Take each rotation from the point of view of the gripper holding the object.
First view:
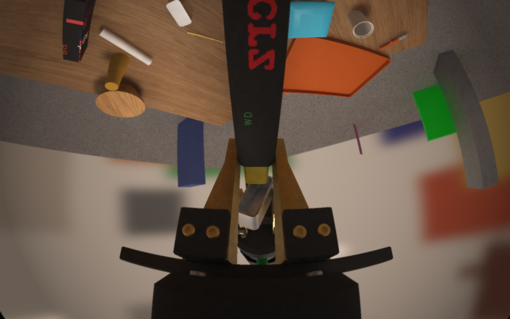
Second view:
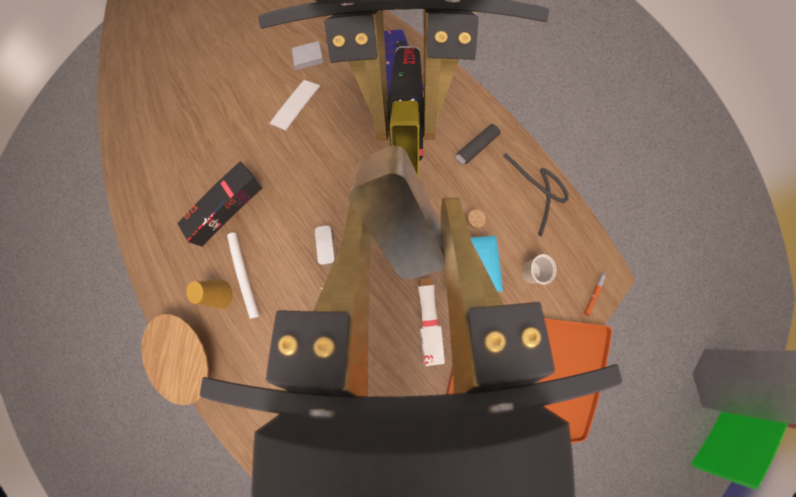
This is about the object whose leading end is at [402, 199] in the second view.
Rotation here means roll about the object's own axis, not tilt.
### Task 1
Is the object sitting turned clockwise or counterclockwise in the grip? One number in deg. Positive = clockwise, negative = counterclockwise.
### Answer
-22
